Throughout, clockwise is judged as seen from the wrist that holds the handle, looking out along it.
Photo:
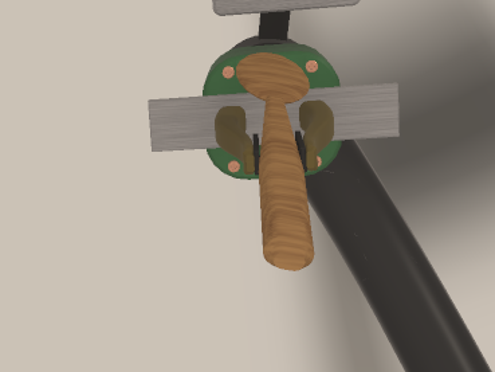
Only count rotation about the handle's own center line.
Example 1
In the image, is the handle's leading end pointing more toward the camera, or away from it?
toward

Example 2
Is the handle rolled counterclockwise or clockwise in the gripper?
counterclockwise
